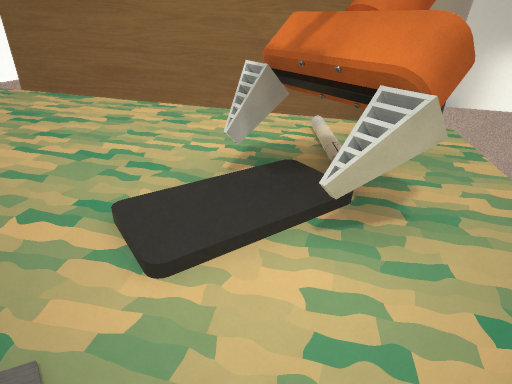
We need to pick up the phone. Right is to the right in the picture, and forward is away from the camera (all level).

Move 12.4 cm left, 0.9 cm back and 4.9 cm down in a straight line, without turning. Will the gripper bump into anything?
Yes
